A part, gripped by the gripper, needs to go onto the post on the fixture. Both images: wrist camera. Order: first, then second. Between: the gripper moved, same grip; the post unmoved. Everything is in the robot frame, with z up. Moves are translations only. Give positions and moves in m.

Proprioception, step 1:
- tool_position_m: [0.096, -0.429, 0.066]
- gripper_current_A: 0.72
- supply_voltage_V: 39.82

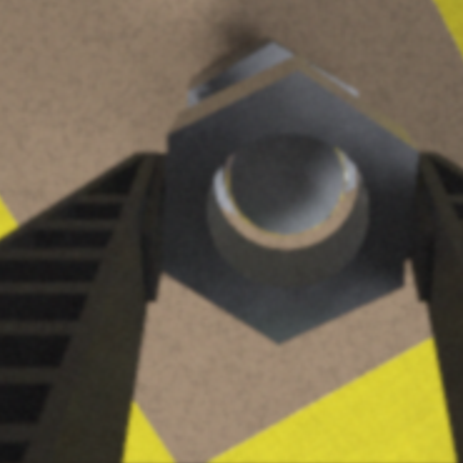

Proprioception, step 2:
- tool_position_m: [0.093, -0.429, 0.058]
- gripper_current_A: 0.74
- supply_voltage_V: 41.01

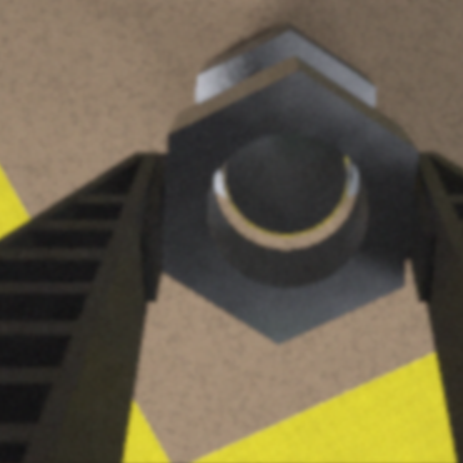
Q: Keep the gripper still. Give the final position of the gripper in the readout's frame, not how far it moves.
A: [0.093, -0.429, 0.058]
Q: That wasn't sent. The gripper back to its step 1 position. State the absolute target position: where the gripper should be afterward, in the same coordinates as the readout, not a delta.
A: [0.096, -0.429, 0.066]
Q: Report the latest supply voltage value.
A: 41.01 V
